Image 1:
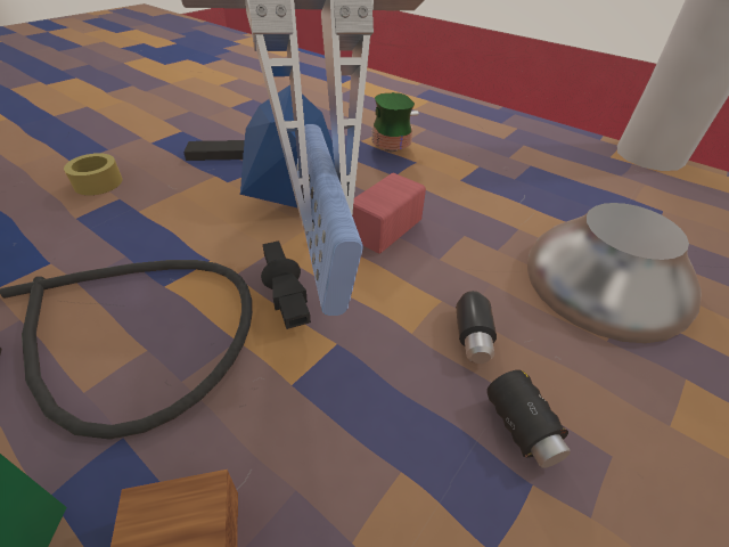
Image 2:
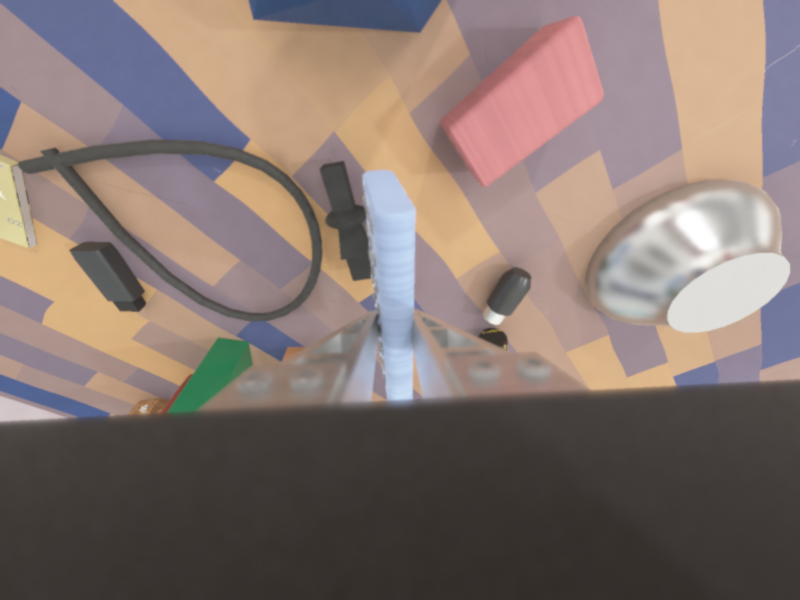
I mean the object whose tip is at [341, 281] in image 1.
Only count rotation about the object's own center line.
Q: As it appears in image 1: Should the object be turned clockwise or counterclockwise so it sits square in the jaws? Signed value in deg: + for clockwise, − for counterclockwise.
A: -8.0
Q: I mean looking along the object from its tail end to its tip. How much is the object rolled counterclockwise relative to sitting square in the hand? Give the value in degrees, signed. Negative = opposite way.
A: +8.0
